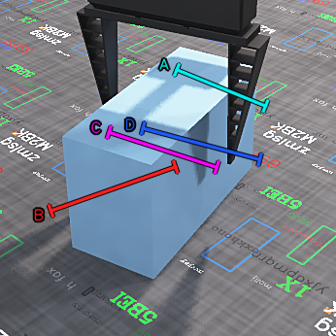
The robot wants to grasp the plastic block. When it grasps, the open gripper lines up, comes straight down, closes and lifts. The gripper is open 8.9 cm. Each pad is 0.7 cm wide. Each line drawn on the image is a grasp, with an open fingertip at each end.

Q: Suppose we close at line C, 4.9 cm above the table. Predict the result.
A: It's held firmly, and lifts cleanly.
